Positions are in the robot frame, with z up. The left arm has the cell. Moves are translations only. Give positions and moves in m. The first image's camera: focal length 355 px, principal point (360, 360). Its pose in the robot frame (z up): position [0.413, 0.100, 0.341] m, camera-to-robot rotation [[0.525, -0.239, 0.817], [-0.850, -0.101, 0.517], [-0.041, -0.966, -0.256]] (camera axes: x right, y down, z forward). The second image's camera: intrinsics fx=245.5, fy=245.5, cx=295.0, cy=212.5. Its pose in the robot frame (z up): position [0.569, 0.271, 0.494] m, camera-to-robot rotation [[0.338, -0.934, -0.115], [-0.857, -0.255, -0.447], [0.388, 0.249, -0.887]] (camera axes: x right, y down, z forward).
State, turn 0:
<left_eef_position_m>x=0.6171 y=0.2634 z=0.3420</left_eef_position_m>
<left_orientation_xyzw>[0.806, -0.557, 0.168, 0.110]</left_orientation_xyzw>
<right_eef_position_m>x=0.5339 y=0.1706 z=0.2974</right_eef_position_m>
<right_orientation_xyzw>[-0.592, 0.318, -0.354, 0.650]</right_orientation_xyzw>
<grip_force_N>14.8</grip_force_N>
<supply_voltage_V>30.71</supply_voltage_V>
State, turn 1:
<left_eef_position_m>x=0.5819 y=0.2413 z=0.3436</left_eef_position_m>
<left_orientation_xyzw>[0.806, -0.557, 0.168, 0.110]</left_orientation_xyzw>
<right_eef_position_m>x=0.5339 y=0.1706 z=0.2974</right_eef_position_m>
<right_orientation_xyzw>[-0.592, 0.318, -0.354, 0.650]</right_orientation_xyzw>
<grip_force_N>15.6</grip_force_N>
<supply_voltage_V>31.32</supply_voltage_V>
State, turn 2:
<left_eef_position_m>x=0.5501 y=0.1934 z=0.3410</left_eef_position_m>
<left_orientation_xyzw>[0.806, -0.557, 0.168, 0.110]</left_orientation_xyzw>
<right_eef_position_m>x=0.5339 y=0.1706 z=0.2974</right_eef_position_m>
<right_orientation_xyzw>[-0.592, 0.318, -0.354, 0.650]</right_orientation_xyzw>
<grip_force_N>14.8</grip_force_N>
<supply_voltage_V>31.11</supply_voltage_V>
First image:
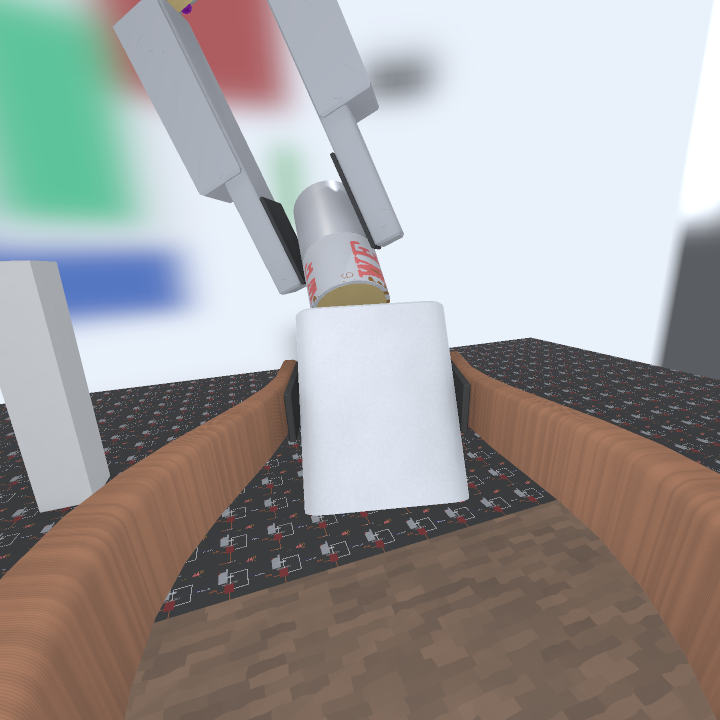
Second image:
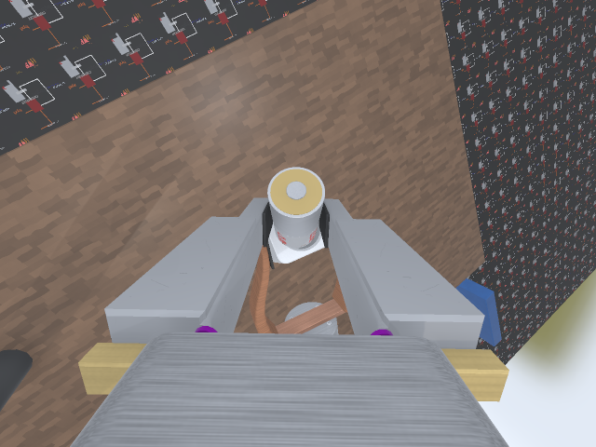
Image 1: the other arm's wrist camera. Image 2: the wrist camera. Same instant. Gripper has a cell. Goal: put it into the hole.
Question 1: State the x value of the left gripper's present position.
0.5501

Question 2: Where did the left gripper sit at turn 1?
x=0.5819 y=0.2413 z=0.3436

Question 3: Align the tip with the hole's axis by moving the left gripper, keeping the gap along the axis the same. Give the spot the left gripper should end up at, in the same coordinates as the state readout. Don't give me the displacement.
x=0.5531 y=0.1879 z=0.3415

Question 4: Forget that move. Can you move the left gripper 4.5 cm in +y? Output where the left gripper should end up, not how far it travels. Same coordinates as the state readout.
x=0.5501 y=0.2384 z=0.3410
